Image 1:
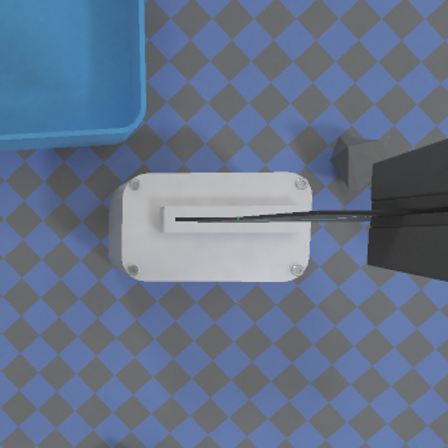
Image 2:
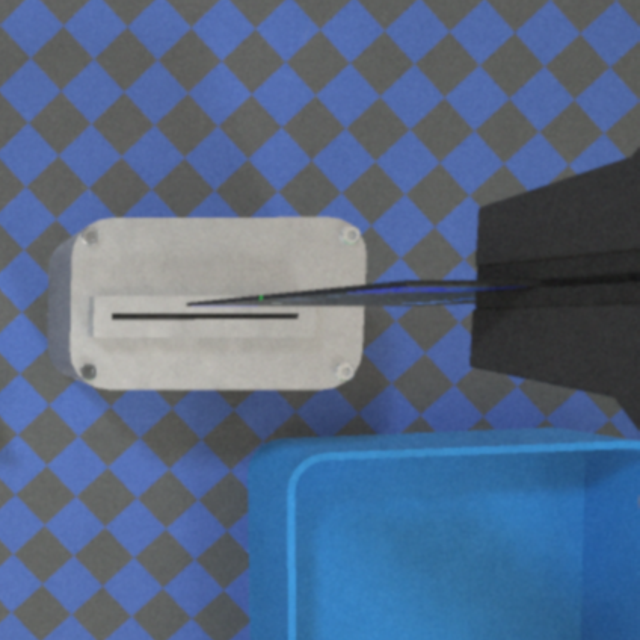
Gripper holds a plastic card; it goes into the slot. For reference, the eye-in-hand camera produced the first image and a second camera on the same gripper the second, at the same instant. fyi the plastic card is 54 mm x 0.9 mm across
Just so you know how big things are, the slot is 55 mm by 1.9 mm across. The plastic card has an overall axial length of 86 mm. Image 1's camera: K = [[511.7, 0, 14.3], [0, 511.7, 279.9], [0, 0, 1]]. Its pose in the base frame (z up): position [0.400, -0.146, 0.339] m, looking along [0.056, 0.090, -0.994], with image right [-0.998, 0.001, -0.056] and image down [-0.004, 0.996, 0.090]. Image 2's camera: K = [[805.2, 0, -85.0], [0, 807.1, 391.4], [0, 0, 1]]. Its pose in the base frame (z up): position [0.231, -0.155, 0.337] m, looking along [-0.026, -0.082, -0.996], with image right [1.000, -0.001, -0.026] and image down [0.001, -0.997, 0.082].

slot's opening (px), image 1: (235, 219)
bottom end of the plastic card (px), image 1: (273, 221)
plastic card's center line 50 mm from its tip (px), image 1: (353, 217)
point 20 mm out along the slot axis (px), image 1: (253, 217)
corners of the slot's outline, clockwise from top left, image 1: (176, 217), (295, 217), (295, 221), (176, 221)
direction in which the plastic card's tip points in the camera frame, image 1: [0.07, -0.09, 0.99]
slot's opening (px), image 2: (204, 316)
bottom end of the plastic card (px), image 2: (302, 304)
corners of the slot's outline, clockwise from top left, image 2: (112, 313), (297, 312), (296, 319), (112, 319)
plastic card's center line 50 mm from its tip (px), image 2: (440, 295)
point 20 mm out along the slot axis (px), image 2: (229, 315)
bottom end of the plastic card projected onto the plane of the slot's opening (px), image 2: (223, 309)
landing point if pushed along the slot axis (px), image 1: (223, 223)
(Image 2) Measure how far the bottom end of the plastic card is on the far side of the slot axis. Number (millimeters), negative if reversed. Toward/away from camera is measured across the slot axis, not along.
5.5
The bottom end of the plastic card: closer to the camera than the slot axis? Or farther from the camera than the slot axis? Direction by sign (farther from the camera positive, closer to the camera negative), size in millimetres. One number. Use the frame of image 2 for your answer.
5.5
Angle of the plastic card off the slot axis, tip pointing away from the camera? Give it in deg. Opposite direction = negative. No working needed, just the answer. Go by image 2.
-1
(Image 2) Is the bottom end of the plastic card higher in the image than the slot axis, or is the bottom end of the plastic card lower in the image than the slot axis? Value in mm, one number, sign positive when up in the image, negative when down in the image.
1.9
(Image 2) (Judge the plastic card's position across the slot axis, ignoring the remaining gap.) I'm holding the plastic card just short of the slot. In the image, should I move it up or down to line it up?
down
